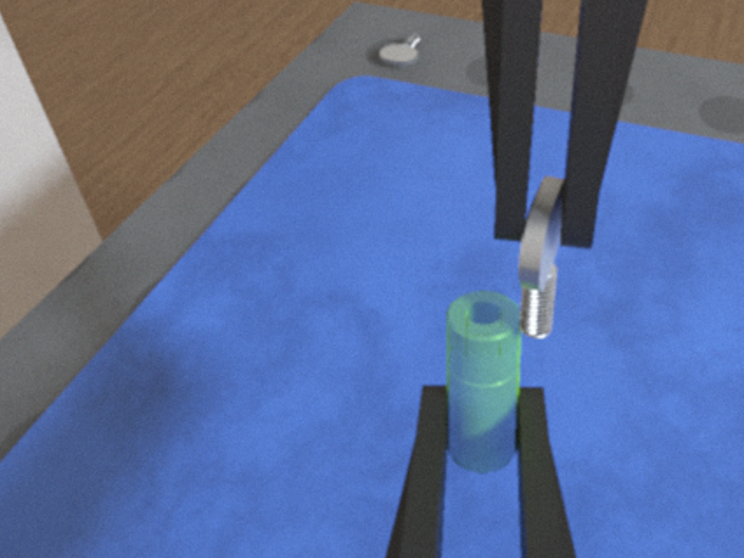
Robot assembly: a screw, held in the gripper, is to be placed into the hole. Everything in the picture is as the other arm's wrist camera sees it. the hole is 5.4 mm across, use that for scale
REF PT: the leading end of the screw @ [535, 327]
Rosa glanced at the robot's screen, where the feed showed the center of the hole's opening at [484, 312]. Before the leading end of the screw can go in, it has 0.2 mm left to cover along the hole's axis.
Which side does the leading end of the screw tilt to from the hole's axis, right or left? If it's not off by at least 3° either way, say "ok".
ok
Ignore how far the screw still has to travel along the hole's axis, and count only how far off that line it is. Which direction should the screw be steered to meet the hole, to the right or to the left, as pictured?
It should be steered to the left.
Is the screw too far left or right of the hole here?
right
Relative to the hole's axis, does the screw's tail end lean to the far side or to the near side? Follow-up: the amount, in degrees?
0°
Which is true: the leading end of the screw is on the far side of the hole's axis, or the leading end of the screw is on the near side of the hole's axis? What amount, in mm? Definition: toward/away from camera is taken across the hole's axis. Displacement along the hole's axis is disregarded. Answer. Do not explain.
3 mm to the near side
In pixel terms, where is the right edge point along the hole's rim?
[501, 313]
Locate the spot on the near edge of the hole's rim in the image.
[483, 324]
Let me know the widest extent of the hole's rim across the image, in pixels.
35
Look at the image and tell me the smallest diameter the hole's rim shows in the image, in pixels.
23
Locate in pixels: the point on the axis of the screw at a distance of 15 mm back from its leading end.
[542, 243]
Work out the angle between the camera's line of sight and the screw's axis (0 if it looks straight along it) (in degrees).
51
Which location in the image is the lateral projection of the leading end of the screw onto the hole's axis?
[484, 311]
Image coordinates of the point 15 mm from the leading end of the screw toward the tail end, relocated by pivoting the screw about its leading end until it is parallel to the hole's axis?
[538, 243]
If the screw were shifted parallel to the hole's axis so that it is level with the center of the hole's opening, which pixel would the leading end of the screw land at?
[535, 329]
